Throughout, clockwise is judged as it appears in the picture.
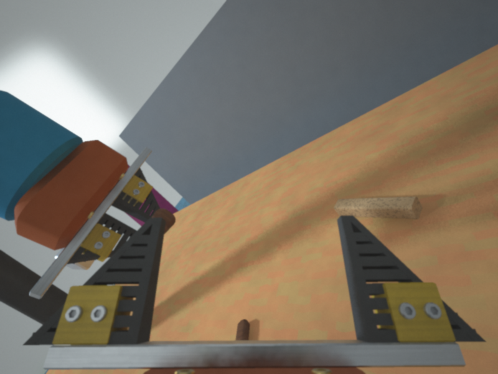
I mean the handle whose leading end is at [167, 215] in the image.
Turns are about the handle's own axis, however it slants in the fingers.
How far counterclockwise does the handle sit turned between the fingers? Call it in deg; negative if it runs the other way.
-9

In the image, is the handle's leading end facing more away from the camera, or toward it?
toward

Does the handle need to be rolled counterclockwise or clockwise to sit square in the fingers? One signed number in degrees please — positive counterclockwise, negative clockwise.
9
